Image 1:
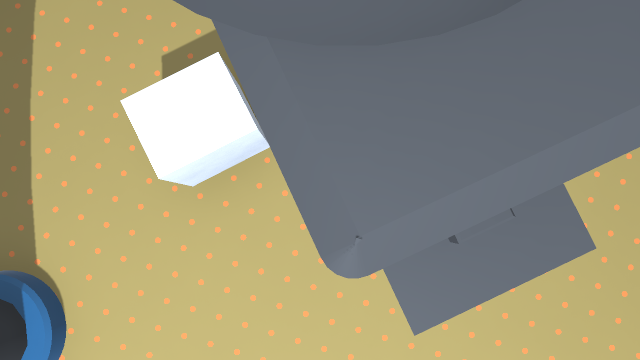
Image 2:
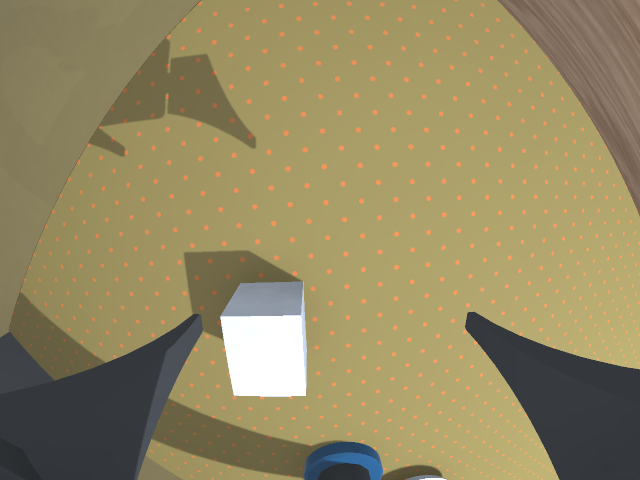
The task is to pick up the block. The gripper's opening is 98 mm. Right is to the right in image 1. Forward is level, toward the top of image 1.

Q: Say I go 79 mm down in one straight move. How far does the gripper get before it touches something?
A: All the way
